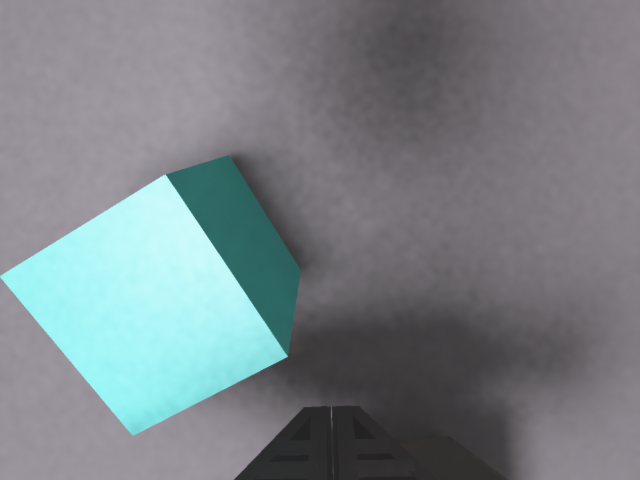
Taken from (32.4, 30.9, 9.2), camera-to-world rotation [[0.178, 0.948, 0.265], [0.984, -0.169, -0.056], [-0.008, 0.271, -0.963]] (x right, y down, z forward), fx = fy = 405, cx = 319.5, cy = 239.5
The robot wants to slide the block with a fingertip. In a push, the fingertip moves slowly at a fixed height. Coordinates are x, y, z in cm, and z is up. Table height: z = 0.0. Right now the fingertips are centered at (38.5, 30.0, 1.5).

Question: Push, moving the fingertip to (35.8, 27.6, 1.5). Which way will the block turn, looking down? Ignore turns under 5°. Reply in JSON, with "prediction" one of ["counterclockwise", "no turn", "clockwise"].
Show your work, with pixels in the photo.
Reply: The push goes from (331, 416) to (195, 325).
In the photo, it goes mostly left.
The center of mass is at (188, 272). Projected to the push's height, it's at (194, 266).
The push's line passes below the center of mass.
Pushing left, below the center of mass, turns it clockwise.
Answer: {"prediction": "clockwise"}

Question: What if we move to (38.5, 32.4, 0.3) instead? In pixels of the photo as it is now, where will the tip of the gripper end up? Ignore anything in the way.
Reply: (424, 367)
